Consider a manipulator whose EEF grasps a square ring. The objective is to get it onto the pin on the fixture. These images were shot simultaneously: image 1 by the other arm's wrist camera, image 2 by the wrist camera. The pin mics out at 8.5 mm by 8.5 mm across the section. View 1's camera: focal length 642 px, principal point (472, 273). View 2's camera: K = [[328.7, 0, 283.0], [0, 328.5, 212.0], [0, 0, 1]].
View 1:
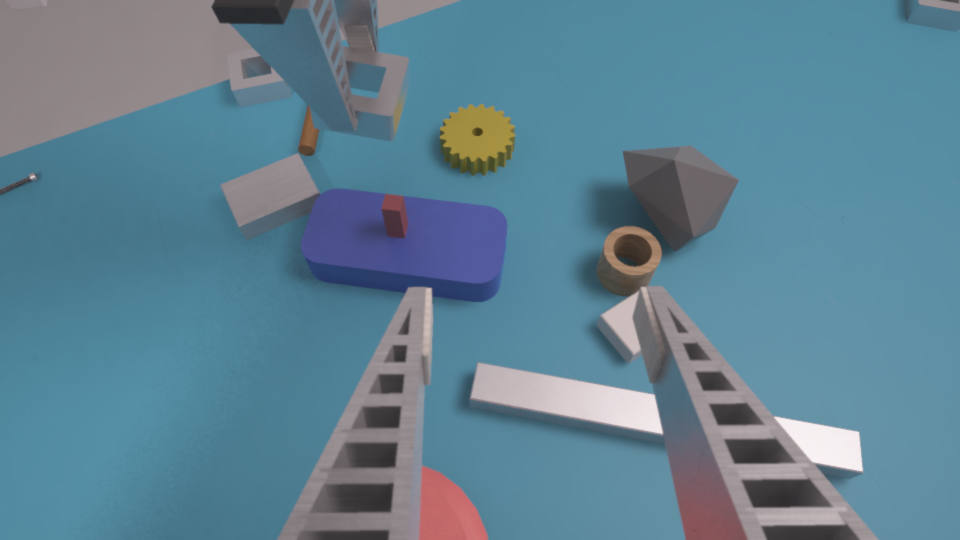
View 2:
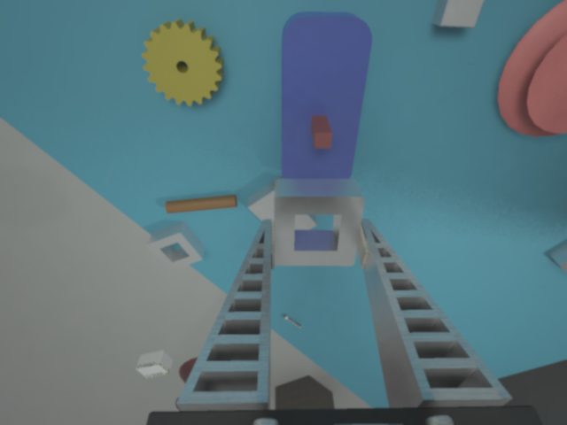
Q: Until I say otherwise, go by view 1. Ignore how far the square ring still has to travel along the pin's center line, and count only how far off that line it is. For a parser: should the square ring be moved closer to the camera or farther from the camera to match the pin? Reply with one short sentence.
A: It should be moved closer to the camera.
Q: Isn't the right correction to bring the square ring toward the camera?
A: Yes
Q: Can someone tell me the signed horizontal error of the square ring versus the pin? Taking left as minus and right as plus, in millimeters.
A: -4 mm
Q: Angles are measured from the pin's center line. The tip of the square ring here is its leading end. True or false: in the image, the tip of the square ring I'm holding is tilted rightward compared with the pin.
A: False
